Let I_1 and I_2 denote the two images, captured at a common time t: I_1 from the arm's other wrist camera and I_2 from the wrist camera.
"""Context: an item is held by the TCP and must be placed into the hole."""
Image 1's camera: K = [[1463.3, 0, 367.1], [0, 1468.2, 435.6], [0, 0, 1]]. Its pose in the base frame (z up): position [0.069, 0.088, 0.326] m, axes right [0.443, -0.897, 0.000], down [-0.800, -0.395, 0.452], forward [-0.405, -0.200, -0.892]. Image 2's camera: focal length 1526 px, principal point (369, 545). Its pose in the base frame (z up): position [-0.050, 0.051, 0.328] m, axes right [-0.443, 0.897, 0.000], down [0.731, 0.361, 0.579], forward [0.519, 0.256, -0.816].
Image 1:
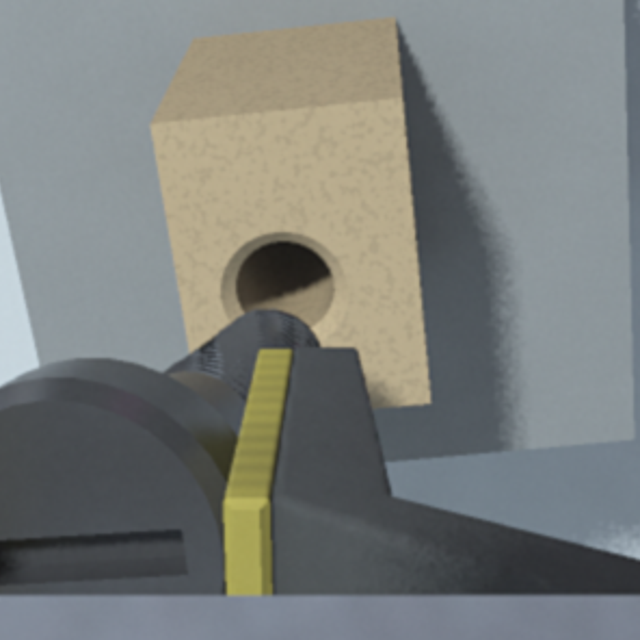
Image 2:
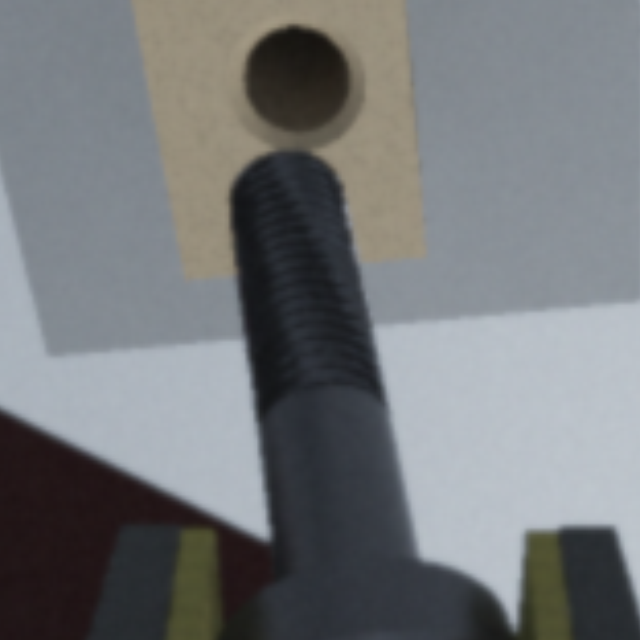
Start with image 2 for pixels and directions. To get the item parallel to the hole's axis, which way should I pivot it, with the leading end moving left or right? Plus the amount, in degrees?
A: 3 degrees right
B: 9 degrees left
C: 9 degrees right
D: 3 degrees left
C
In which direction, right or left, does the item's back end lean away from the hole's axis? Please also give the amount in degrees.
9 degrees right
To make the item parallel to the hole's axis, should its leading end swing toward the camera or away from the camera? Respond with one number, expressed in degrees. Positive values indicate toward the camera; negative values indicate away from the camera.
-12
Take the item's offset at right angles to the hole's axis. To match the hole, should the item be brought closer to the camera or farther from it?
Closer
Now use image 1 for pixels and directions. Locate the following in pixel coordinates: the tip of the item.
(271, 362)
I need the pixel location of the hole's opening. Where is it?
(284, 293)
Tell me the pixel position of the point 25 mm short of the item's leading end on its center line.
(217, 414)
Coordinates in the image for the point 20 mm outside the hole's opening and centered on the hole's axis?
(275, 359)
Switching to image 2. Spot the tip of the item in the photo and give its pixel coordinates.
(286, 196)
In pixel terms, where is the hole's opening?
(296, 84)
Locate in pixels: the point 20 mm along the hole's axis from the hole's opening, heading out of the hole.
(288, 149)
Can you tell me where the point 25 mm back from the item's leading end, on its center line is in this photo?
(313, 362)
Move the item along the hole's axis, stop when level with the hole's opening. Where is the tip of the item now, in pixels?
(296, 105)
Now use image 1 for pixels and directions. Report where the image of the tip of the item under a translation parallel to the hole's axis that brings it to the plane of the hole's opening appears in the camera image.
(284, 274)
